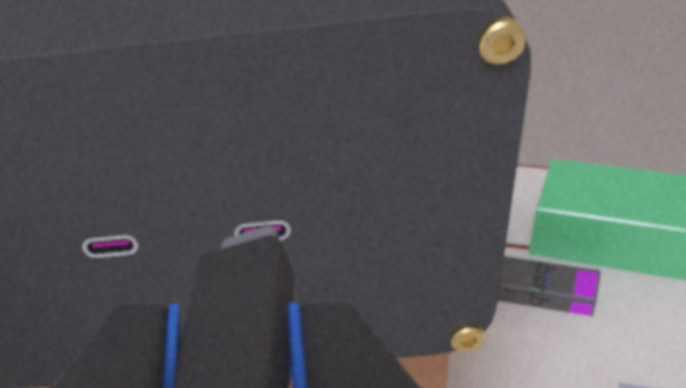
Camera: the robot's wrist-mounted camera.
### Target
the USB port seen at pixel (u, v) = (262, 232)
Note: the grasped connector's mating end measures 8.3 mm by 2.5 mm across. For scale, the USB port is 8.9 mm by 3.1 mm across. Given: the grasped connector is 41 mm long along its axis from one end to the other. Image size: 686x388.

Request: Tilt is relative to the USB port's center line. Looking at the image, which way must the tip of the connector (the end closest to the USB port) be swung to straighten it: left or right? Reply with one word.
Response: left
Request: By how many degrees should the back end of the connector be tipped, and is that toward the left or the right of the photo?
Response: 5°, toward the right.
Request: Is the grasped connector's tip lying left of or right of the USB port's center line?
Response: Left
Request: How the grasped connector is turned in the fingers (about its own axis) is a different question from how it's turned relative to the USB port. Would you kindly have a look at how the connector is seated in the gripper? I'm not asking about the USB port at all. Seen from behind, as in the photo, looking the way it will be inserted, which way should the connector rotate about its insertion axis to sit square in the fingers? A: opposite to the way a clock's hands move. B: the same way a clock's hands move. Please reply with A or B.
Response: B
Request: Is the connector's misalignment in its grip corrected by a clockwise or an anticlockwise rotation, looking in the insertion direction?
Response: Clockwise
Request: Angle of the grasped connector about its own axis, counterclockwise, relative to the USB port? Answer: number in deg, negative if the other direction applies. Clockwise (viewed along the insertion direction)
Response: 15
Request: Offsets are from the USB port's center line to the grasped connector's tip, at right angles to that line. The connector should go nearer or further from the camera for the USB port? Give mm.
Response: Further, 18.4 mm.
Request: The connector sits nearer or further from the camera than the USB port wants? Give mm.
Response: Nearer, 18.4 mm.
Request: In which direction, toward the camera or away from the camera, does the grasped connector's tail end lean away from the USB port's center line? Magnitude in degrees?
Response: Toward, 5 deg
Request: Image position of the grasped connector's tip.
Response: (249, 238)
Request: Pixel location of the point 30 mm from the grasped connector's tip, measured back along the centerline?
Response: (232, 377)
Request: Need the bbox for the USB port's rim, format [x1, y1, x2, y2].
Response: [238, 223, 286, 240]
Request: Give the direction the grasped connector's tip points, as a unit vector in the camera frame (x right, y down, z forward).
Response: [0.07, -0.62, 0.78]
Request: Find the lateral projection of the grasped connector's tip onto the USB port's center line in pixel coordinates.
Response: (267, 331)
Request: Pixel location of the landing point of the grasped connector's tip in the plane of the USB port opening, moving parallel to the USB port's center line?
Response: (246, 142)
